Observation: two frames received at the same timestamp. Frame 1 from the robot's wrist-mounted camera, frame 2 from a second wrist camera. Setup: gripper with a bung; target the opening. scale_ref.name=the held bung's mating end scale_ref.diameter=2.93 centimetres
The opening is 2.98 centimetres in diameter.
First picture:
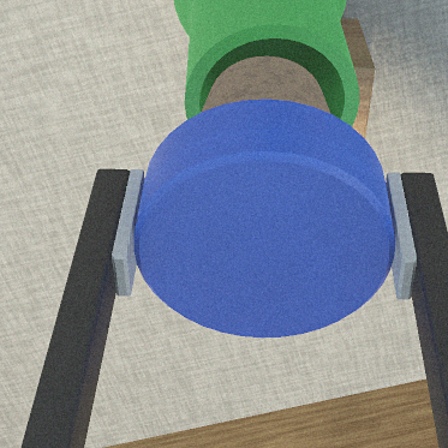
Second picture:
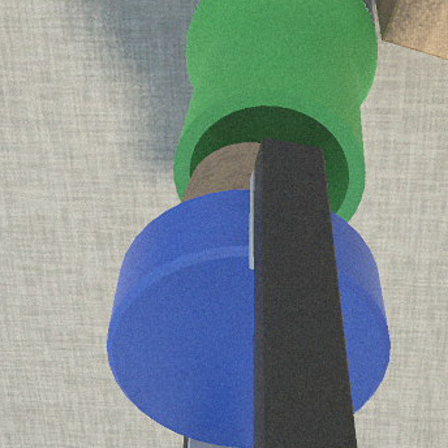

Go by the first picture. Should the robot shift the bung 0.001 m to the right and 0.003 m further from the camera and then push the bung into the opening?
No. Swing the bung's tail end 4° to the right and 4° nearer to the camera, pivoting on its leading end. Then make that move, and guide it straight in.
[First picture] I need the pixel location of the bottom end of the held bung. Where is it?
(266, 103)
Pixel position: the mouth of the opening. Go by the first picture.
(272, 102)
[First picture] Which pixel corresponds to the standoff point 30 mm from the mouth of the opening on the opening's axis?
(282, 196)
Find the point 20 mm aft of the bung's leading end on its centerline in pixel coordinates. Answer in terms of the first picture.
(265, 171)
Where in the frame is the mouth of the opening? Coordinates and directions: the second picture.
(268, 176)
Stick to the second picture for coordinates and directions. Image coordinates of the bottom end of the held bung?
(250, 194)
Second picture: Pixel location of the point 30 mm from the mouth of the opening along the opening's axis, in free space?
(258, 277)
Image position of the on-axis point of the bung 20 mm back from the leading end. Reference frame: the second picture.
(249, 268)
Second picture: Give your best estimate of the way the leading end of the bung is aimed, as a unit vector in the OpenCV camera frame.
[0.00, -0.53, 0.85]
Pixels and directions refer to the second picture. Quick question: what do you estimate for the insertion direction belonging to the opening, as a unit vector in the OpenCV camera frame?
[0.07, -0.46, 0.88]
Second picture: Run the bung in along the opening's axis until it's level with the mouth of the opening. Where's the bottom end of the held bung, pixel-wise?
(252, 180)
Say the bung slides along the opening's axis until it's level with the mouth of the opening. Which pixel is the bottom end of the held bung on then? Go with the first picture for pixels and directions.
(265, 91)
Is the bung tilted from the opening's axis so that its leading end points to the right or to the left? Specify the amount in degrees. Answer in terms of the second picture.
4° left
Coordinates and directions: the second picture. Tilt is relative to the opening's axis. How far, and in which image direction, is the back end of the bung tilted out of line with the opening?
4° to the right
